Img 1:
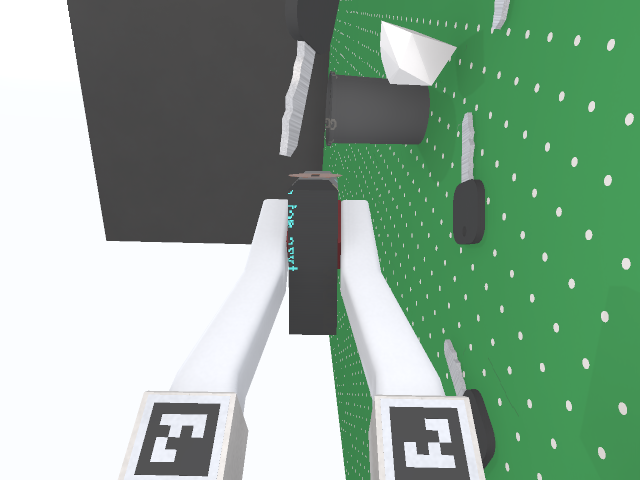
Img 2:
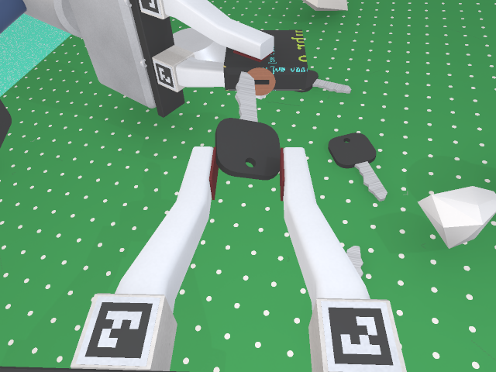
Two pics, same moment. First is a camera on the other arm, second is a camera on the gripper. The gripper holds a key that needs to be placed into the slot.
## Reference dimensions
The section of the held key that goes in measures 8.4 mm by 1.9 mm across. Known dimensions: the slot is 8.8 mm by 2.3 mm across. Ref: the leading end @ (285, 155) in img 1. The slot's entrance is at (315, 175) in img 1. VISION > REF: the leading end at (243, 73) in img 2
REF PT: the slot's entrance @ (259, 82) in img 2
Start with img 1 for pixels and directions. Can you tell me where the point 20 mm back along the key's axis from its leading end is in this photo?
(300, 75)
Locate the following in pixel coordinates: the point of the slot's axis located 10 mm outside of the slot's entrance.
(315, 137)
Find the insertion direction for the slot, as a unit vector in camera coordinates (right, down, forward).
[0.00, 0.98, 0.20]
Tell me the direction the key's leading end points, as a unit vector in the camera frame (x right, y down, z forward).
[-0.20, 0.97, 0.12]
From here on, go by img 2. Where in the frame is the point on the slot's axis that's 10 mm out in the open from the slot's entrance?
(259, 94)
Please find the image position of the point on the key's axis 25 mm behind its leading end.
(246, 118)
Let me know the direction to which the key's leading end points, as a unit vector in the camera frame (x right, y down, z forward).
[-0.05, -0.85, 0.52]
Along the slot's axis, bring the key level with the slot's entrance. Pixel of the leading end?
(244, 67)
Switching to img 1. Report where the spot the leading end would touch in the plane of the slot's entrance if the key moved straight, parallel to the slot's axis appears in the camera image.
(285, 177)
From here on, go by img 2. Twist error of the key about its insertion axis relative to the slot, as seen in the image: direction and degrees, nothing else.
clockwise 19°
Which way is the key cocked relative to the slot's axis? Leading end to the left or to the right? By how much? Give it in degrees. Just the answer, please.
5° left
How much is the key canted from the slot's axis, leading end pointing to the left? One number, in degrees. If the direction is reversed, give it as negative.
5
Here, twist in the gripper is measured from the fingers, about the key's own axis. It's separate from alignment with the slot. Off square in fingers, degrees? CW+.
+19°
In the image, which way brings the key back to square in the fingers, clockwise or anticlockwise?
anticlockwise
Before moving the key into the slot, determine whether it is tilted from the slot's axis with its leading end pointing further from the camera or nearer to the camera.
Nearer
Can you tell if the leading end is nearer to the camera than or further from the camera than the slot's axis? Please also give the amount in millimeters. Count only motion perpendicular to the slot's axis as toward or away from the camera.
7.1 mm nearer
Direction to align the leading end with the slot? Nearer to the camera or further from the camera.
Further
